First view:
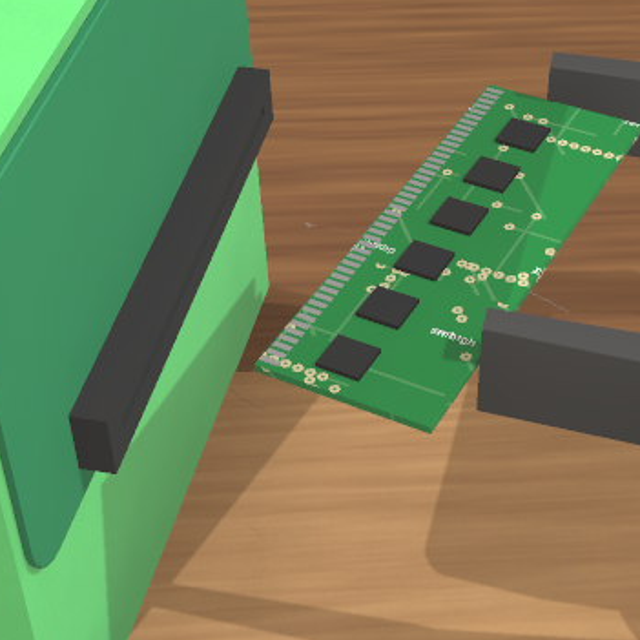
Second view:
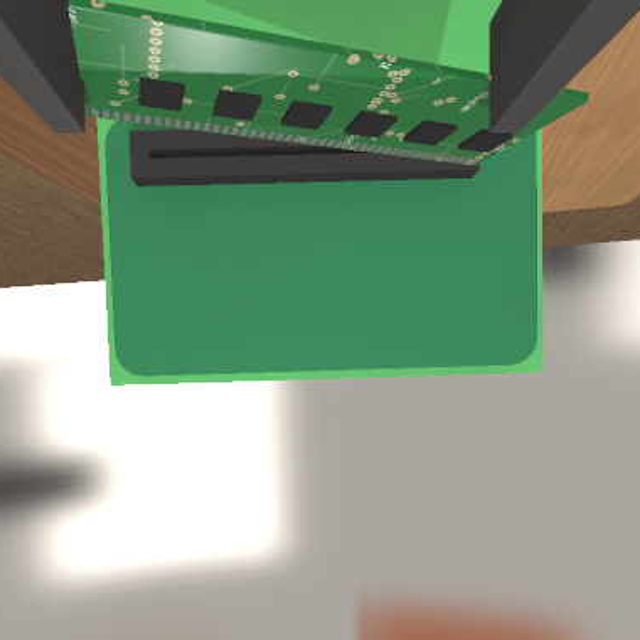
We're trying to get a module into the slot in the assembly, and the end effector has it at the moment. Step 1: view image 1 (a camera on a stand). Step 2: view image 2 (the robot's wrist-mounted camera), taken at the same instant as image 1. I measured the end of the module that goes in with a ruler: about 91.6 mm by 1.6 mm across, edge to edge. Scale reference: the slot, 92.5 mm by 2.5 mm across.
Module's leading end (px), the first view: [382, 214]
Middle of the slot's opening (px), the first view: [200, 251]
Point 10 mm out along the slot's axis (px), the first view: [249, 257]
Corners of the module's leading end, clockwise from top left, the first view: [483, 90], [483, 96], [261, 362], [260, 355]
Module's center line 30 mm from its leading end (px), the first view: [526, 258]
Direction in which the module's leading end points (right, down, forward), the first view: [-0.88, -0.24, 0.40]
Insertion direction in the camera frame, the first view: [-0.98, -0.11, 0.18]
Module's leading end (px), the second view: [303, 140]
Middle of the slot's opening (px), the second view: [305, 150]
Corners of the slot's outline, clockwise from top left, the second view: [153, 149], [456, 142], [456, 150], [154, 158]
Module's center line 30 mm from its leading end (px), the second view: [358, 69]
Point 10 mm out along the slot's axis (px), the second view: [307, 134]
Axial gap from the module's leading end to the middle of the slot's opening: 36.5 mm
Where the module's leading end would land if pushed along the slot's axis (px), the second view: [298, 196]
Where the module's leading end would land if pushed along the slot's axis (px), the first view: [198, 191]

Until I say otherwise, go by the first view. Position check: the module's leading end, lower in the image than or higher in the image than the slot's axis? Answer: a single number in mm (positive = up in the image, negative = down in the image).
11.5

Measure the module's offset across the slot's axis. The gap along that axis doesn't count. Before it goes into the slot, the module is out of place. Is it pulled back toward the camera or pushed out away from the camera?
Pulled back

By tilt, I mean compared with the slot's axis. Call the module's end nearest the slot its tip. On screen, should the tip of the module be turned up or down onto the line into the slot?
down

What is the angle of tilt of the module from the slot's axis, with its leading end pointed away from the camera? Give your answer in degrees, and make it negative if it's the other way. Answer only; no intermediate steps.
13

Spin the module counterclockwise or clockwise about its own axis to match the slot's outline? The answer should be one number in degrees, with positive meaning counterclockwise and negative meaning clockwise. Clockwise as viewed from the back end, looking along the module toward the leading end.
1

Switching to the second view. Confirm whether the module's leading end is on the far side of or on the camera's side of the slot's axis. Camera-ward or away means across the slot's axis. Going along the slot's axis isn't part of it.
Camera's side

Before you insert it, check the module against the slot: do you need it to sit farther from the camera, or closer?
Farther
